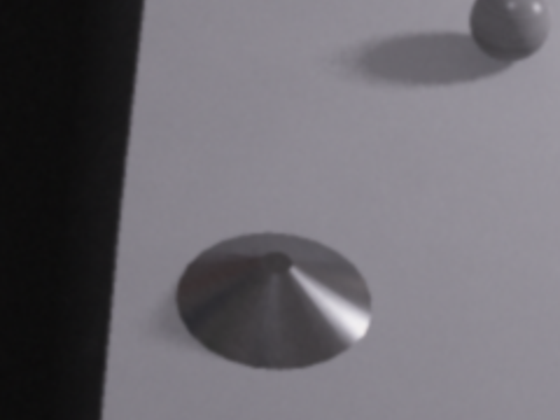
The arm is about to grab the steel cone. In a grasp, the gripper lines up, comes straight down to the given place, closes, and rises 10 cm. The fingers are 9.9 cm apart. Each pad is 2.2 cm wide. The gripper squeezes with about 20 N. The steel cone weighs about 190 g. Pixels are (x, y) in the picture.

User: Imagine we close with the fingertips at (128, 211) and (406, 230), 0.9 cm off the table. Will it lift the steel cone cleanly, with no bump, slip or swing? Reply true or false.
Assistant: false
